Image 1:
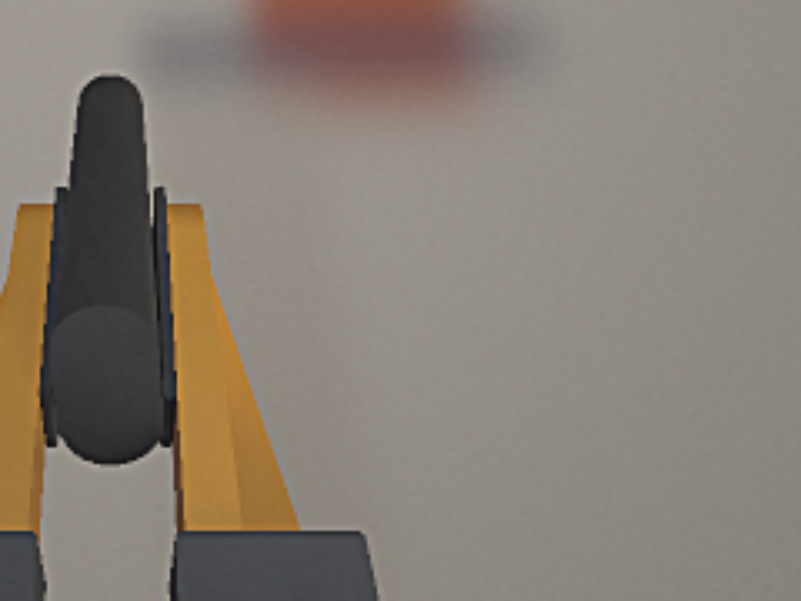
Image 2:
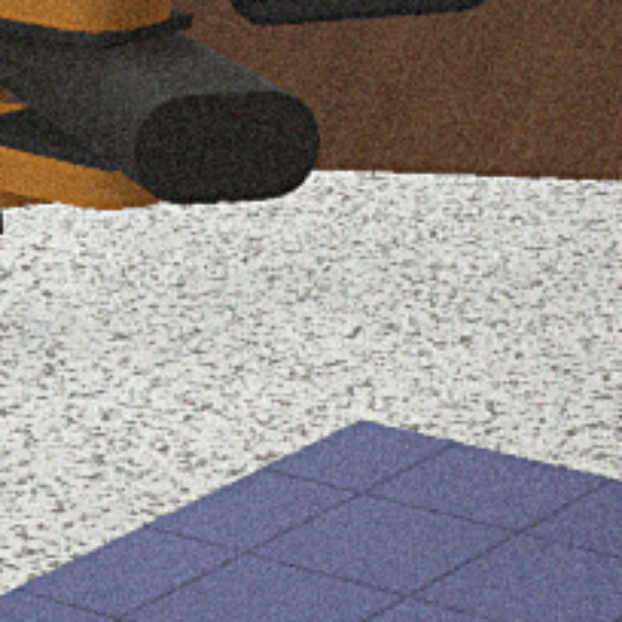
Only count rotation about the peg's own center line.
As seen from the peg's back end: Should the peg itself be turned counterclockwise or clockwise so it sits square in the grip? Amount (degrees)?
clockwise, 4.7°
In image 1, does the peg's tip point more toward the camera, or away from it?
away
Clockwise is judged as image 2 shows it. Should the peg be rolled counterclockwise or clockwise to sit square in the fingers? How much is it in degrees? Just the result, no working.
counterclockwise, 4.7°
